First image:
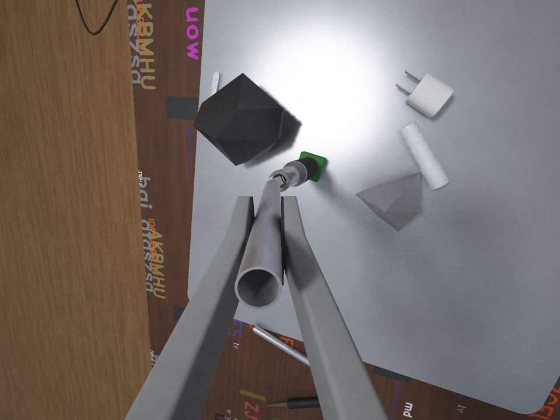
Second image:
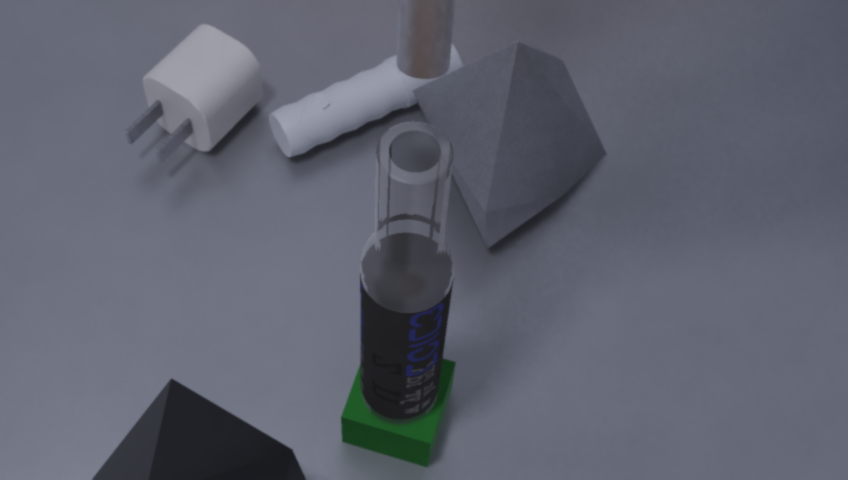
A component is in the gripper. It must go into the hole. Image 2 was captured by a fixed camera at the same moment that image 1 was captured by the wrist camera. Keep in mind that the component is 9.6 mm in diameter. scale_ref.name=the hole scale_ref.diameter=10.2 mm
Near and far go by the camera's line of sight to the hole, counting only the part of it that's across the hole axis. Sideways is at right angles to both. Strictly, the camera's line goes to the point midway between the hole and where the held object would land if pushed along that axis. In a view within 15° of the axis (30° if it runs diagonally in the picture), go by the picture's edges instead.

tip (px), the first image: (272, 187)
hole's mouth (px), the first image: (279, 181)
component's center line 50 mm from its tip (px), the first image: (269, 206)
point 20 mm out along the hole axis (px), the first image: (269, 185)
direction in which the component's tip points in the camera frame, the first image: [-0.01, -0.26, 0.97]
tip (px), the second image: (423, 64)
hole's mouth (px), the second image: (415, 151)
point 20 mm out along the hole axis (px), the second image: (419, 85)
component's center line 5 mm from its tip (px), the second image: (424, 39)
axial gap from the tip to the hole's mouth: 23 mm
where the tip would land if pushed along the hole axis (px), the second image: (417, 141)
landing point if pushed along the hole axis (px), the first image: (282, 182)
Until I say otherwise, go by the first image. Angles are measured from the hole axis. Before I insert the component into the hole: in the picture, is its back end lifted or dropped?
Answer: Dropped
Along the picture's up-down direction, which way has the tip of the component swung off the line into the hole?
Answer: Upward
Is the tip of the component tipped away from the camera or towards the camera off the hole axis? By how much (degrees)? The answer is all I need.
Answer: away, 14°
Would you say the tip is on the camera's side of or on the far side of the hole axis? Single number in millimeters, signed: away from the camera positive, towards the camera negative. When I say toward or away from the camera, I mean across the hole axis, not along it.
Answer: -2
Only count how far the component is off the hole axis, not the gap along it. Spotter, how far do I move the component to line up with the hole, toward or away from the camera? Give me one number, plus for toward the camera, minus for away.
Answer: -2 mm
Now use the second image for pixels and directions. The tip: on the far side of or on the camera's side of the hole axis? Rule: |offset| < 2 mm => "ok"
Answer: far side
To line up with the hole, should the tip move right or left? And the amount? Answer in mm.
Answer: 0 mm
